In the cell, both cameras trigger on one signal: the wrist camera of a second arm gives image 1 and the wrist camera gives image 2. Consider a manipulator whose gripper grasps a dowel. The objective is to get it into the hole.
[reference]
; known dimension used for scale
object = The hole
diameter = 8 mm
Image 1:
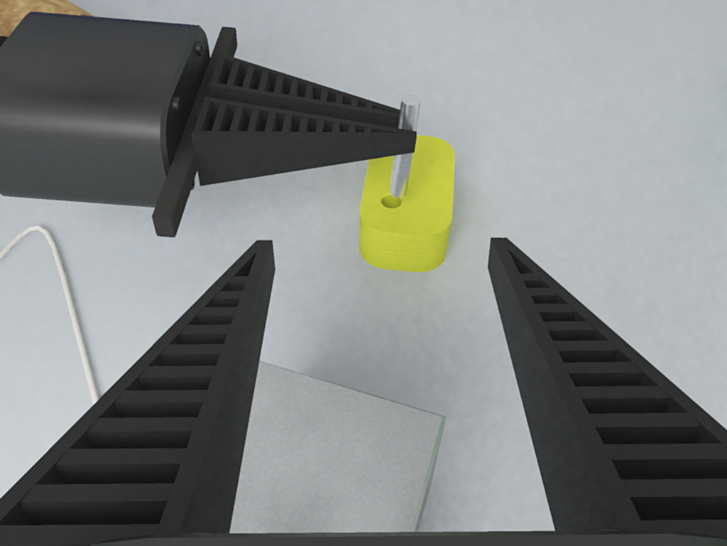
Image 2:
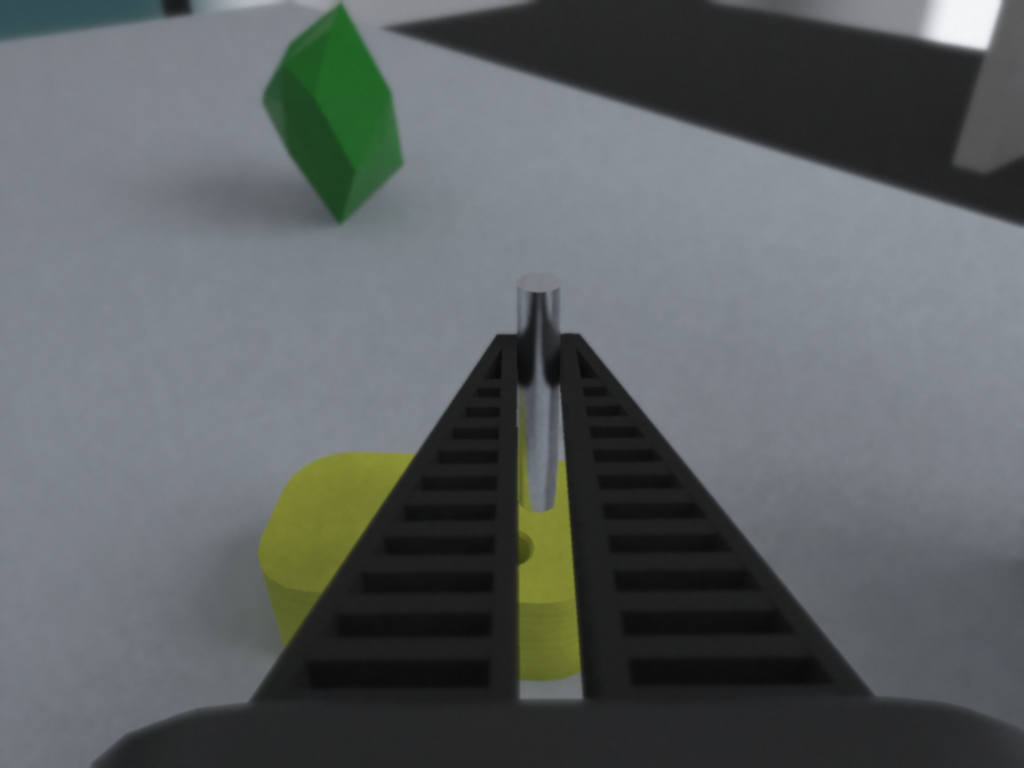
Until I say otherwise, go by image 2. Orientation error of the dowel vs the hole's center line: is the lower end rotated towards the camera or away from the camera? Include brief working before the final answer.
If it were straight, the dowel would be seen about 47° from end-on
It's seen about 49° from end-on
Its tail end leans 49 - 47 = 2° away from the camera, so its lower end points towards the camera
Final answer: Towards

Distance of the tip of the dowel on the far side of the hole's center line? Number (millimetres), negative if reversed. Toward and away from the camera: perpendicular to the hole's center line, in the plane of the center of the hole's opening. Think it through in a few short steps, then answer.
Image 2: lower end at (537, 499), hole at (508, 547)
Image 1: lower end at (398, 191), hole at (391, 200)
Let g be the gap along the axis, d the offset away from image 2's camera, and s the offset to the right in image 2
s ≈ 5.4 mm
In image 2 it looks 8.0 mm out along the axis: 0.69 g + 0.73 d - 0.02 s = 8.0
In image 1 it looks 2.4 mm across the axis (right is positive): 1.0 d + 0.04 s = 2.4
Solving: g = 9.4 mm, d = 2.2 mm
Final answer: 2.2

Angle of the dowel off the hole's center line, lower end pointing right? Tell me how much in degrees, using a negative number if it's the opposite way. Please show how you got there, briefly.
Lower end at (537, 499)
30 mm back along its center line: (538, 349)
If it were straight, that would be at (537, 354)
The difference has a component of 1.6 px right
At about 6.54 px/mm, that's 1.6 / 6.54 = 0.2 mm
Its tail end leans asin(0.2 / 30) = 0° that way
Final answer: 0
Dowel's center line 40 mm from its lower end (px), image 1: (410, 103)
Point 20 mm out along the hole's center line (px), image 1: (393, 160)
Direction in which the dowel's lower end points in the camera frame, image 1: [-0.07, 0.66, 0.75]
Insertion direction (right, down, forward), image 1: [-0.02, 0.66, 0.75]
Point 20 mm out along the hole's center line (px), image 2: (505, 462)
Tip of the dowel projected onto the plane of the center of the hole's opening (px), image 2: (538, 538)
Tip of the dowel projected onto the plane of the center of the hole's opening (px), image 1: (396, 209)

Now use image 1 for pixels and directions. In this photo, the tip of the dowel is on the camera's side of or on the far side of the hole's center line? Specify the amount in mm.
Camera's side, 5.3 mm

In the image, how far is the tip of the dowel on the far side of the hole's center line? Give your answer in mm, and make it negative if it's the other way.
-5.3

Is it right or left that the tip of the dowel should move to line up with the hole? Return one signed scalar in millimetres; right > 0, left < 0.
-2.5
